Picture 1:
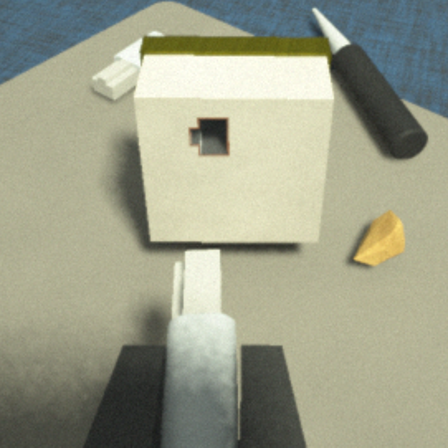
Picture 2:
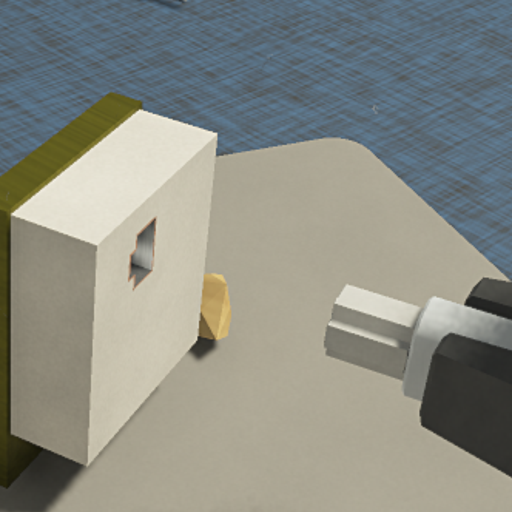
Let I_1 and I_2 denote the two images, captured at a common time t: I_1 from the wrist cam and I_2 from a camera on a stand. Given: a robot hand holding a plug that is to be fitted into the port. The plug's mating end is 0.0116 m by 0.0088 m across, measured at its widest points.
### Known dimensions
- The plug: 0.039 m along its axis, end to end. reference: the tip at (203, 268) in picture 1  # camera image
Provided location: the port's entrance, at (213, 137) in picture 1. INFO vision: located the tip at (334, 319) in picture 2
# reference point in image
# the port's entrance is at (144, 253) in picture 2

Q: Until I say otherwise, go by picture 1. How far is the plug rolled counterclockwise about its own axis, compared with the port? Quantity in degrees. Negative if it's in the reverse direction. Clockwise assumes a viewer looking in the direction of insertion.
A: 0
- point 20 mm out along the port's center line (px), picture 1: (209, 197)
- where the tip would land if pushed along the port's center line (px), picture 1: (213, 136)
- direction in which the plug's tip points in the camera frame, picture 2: [-0.90, -0.29, 0.33]
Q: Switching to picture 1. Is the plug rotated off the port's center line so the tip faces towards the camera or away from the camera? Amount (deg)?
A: 0°
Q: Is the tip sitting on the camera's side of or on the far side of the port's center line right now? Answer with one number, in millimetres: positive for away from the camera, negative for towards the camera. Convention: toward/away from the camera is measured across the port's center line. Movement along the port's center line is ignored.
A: -0.2
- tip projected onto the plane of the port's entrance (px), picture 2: (144, 252)
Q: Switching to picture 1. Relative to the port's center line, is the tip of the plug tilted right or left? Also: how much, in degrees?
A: left, 3°
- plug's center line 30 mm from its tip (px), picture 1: (201, 430)
